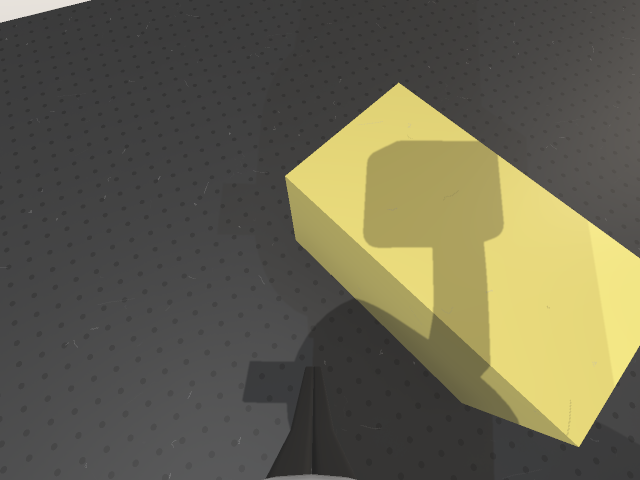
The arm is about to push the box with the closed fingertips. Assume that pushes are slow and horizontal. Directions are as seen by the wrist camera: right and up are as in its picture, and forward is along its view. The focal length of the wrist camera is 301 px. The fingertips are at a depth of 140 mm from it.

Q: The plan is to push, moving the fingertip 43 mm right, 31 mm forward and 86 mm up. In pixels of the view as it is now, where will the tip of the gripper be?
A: (389, 196)

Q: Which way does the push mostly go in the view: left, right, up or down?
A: up

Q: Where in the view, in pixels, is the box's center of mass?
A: (433, 256)

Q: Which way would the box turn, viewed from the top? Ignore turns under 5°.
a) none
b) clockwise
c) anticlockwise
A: b

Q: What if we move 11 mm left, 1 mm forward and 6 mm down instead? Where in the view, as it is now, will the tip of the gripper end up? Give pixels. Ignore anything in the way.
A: (290, 382)

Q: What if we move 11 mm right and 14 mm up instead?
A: (336, 340)

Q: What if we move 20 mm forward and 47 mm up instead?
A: (314, 266)

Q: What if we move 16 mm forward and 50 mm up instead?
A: (314, 261)
